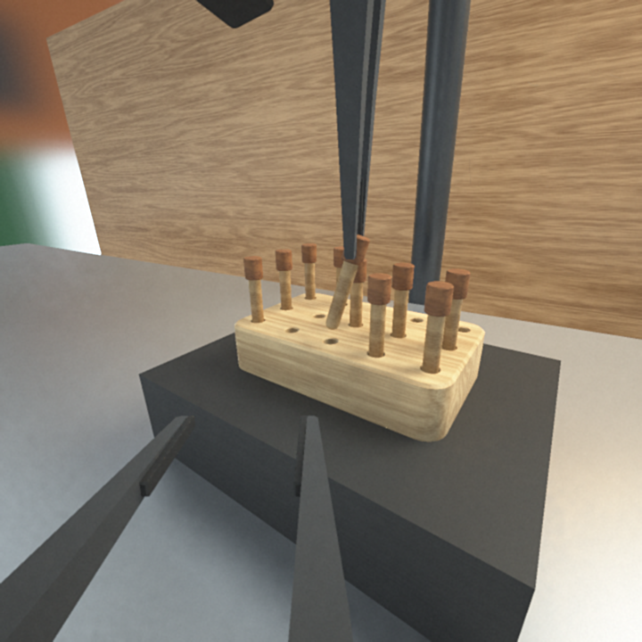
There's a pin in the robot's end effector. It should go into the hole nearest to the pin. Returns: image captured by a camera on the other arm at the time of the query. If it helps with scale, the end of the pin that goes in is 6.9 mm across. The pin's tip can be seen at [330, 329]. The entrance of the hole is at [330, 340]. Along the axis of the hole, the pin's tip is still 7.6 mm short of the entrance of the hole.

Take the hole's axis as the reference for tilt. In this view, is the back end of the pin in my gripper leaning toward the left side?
No
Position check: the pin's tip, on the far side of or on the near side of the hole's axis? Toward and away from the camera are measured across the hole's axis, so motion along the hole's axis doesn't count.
Near side
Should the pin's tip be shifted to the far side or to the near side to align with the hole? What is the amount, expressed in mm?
Far side, 3 mm
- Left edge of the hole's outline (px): [323, 340]
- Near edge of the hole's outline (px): [330, 343]
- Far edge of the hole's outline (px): [330, 337]
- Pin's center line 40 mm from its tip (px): [355, 249]
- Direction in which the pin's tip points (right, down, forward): [-0.27, 0.89, 0.37]
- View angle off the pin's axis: 68°
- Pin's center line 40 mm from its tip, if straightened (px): [330, 246]
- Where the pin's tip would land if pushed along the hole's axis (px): [330, 343]
